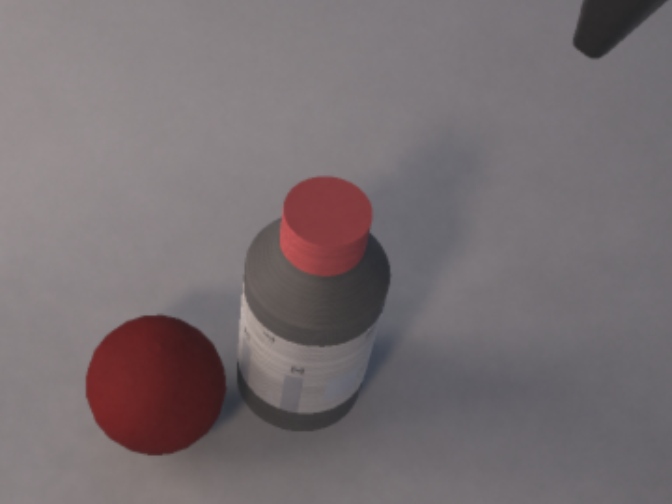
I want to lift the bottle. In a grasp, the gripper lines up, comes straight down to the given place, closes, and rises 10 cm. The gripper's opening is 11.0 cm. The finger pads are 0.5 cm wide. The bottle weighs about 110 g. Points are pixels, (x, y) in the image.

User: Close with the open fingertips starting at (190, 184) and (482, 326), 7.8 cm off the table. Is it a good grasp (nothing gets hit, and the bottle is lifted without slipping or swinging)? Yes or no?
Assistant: Yes
